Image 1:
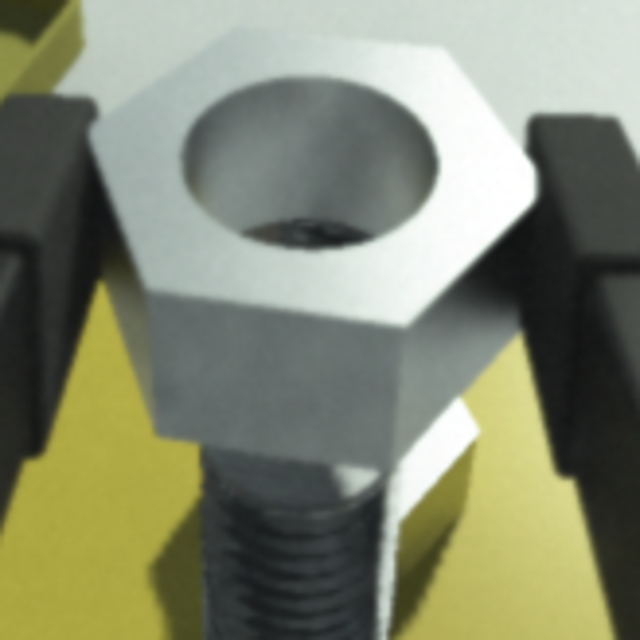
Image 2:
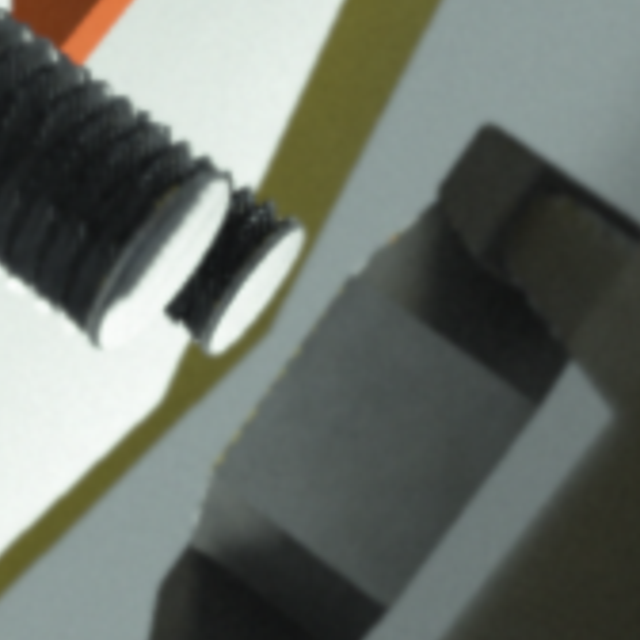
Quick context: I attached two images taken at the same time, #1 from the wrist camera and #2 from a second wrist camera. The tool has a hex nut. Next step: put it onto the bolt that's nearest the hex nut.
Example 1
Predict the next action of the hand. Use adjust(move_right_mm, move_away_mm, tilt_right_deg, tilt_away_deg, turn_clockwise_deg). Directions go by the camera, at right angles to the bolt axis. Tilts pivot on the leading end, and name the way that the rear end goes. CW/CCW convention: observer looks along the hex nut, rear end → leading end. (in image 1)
adjust(0.0, 0.0, 0, 0, 0)
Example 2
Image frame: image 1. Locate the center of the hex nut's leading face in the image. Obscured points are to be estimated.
(306, 303)
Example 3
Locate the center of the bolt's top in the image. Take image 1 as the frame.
(302, 420)
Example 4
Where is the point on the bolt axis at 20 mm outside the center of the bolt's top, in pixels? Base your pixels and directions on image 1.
(306, 297)
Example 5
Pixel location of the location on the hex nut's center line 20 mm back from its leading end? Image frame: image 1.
(310, 159)
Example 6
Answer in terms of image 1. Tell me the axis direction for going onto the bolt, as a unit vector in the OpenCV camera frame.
[-0.03, 0.81, 0.58]
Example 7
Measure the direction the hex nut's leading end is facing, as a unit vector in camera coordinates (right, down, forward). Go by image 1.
[-0.02, 0.81, 0.58]
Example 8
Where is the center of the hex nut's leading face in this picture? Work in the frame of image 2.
(310, 372)
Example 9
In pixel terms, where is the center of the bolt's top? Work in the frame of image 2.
(166, 265)
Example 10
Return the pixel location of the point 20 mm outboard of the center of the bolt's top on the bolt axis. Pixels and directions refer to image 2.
(317, 377)
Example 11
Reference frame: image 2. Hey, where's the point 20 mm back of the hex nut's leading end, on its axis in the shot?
(468, 488)
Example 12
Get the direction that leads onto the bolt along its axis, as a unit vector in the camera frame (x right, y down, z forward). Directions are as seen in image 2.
[-0.79, -0.59, 0.16]
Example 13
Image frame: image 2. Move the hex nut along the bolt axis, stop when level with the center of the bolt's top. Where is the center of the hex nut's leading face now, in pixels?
(166, 265)
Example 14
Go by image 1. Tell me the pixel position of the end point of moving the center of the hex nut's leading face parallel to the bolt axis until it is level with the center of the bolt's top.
(302, 420)
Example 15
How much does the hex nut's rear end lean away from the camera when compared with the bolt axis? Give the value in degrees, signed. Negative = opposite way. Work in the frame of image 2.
0
